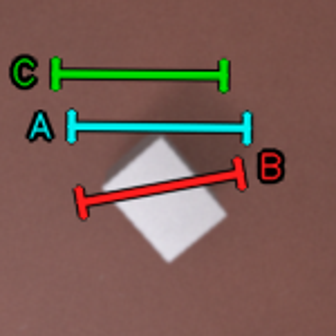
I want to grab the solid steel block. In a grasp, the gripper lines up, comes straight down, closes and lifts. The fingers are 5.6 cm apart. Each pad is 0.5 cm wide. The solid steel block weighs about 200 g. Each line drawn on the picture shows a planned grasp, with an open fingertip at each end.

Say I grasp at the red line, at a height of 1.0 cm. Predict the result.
It's held firmly, and lifts cleanly.
